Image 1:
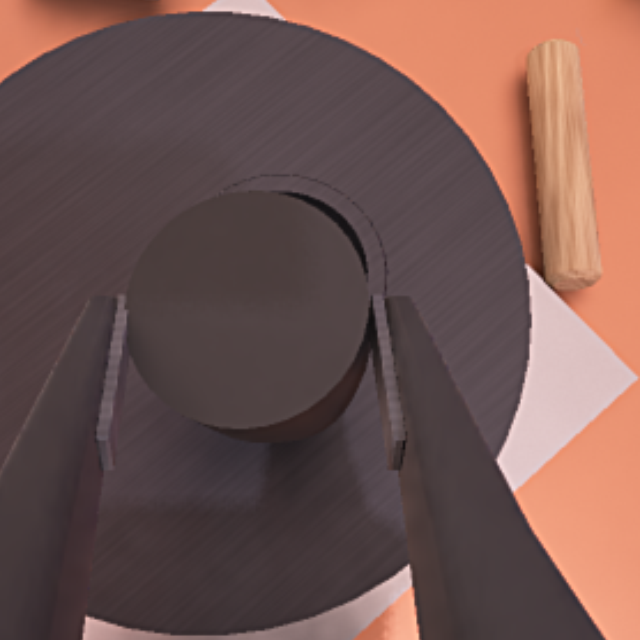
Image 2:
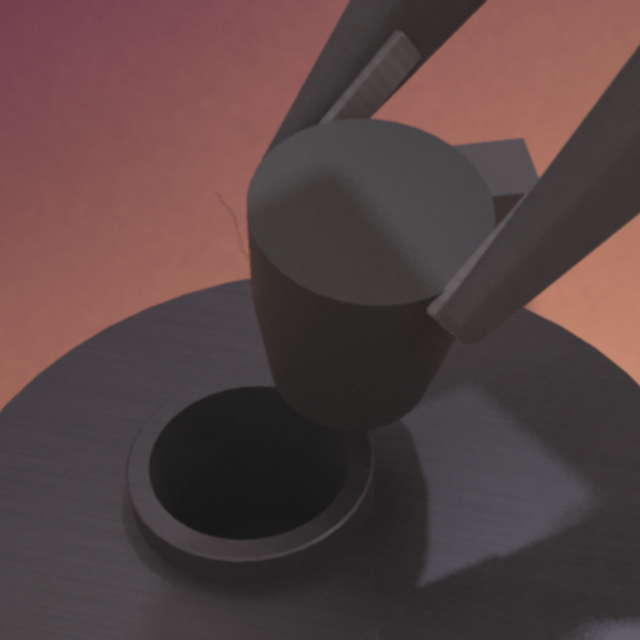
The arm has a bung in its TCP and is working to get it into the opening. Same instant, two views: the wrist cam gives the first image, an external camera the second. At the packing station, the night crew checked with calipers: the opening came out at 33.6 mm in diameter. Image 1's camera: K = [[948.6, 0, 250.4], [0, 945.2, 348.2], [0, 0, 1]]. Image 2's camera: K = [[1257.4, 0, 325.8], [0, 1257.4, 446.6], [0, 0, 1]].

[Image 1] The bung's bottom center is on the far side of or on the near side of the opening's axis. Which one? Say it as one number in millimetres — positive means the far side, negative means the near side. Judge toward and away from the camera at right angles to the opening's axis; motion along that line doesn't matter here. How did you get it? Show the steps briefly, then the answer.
Image 1: bottom at (285, 367), opening at (281, 271)
Image 2: bottom at (350, 362), opening at (249, 458)
Let g be the gap along the axis, d the offset away from image 1's camera, and s the offset to the right in image 1
s ≈ 2.8 mm
In image 1 it looks -17.0 mm out along the axis: 0.33 g + 0.94 d - 0.02 s = -17.0
In image 2 it looks 13.5 mm out along the axis: 0.66 g - 0.26 d + 0.71 s = 13.5
Solving: g = 9.1 mm, d = -21.2 mm
Answer: -21.2
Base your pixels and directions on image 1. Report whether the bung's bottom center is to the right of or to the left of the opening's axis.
right
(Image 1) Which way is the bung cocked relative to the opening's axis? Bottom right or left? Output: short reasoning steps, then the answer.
Bottom at (285, 367)
30 mm back along its center line: (253, 320)
If it were straight, that would be at (292, 321)
The difference has a component of 38.7 px left
At about 6.74 px/mm, that's 38.7 / 6.74 = 5.7 mm
Its top leans asin(5.7 / 30) = 11° that way, so its bottom points right
Answer: right
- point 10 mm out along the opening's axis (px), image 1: (282, 253)
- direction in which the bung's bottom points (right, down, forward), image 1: [0.19, 0.25, 0.95]
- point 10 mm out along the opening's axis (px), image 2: (244, 418)
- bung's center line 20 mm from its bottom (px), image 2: (360, 286)
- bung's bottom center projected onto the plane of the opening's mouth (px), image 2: (352, 400)
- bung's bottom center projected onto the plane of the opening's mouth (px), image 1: (283, 378)
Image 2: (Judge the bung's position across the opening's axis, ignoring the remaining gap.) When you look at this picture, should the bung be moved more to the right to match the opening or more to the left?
left
